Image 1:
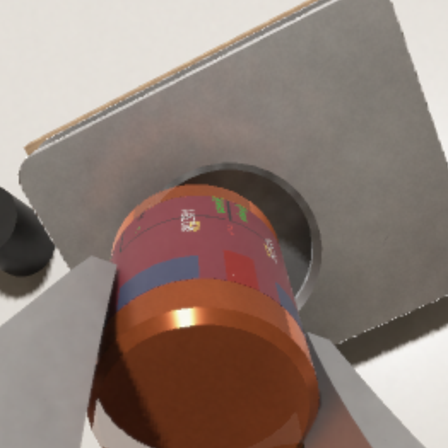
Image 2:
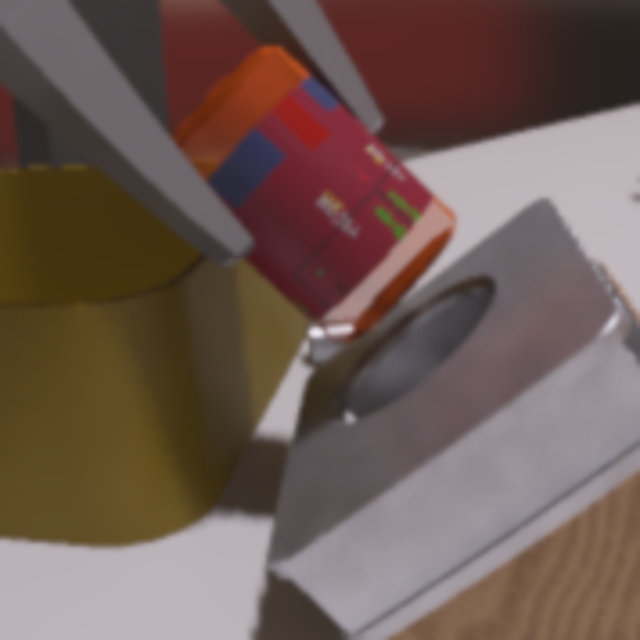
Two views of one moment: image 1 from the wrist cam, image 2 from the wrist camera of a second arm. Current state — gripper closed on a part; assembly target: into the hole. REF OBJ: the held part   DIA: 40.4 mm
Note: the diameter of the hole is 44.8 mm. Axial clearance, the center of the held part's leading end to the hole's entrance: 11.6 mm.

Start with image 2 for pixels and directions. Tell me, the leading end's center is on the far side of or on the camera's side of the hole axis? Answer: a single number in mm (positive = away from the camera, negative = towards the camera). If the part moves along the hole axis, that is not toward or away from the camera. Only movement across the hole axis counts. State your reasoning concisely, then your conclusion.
Image 2: leading end at [400, 283], hole at [410, 346]
Image 1: leading end at [196, 261], hole at [227, 257]
Let g be the gap along the axis, d the offset away from image 2's camera, and s the offset to the right in image 2
s ≈ 7.5 mm
In image 2 it looks 12.4 mm out along the axis: 0.96 g + 0.29 d = 12.4
In image 1 it looks -7.6 mm across the axis (right is positive): -0.9 d - 0.44 s = -7.6
Solving: g = 11.5 mm, d = 4.8 mm
So: 4.8
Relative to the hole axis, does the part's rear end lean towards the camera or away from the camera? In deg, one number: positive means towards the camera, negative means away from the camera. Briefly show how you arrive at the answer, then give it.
If it were straight, the part would be seen about 77° from end-on
It's seen about 82° from end-on
Its rear end leans 82 - 77 = 5° away from the camera, so its leading end points towards the camera
So: -5
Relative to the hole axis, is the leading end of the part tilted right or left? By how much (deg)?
right, 7 deg
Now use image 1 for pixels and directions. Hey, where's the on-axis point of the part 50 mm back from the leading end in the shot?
[202, 383]
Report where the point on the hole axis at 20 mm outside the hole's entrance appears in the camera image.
[233, 284]
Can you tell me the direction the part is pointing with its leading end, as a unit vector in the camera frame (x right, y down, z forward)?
[-0.04, -0.52, 0.85]
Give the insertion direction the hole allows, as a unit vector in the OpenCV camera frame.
[-0.05, -0.39, 0.92]
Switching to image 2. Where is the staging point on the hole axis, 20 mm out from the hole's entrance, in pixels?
[354, 281]
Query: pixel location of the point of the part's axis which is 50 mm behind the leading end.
[240, 133]
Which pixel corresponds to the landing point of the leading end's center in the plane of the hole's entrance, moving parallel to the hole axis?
[431, 321]
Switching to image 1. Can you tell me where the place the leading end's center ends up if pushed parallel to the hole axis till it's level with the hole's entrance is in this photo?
[195, 246]
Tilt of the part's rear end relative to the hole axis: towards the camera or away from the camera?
away
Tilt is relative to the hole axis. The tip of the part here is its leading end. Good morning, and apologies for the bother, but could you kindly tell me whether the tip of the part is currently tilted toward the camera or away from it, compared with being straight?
Toward
